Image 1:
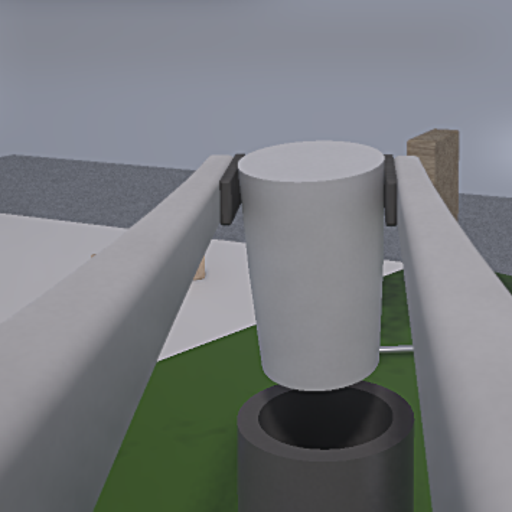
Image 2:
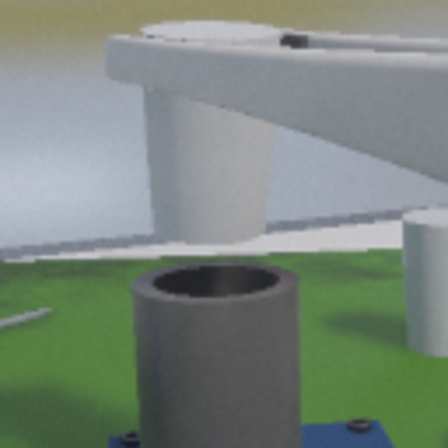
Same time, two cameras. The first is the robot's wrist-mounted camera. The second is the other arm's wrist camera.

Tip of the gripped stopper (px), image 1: (320, 358)
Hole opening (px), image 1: (325, 415)
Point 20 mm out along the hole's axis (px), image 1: (326, 309)
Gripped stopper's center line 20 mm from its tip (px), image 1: (315, 256)
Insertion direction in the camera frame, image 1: [0.00, 1.00, 0.08]
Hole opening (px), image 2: (215, 280)
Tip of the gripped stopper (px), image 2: (209, 227)
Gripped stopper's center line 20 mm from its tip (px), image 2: (210, 125)
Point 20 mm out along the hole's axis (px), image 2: (212, 178)
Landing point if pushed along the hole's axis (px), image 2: (210, 281)
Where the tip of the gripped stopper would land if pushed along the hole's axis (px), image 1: (320, 414)
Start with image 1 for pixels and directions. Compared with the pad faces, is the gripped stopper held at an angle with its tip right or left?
Right
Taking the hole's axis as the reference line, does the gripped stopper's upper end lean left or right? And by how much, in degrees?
3 deg left
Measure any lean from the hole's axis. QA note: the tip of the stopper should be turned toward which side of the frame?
Left
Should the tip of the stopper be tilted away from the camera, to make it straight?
No
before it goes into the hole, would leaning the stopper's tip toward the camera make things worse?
no
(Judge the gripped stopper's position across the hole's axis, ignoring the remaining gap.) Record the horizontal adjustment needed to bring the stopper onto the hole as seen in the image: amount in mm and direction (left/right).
1.0 mm right
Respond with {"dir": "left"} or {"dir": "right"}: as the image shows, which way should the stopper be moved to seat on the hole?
{"dir": "right"}
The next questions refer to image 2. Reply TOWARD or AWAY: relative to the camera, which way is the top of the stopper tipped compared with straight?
TOWARD
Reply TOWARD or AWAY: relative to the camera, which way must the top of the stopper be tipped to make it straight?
AWAY
